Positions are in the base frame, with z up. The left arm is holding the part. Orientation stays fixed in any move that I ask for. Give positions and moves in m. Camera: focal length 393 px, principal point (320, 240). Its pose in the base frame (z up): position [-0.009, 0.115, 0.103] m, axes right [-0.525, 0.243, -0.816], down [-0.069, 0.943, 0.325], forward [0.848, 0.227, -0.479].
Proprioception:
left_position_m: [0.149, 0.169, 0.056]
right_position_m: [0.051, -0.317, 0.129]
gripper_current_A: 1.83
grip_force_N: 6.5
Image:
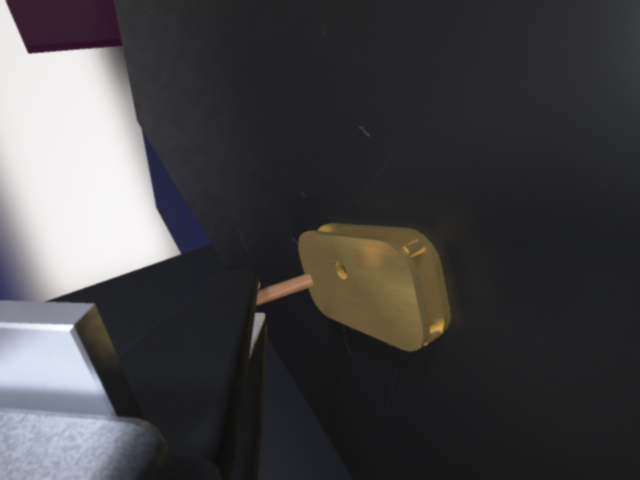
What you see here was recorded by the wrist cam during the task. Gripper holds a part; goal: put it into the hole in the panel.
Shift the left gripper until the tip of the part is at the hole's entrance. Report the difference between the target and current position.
[-0.003, 0.001, -0.014]
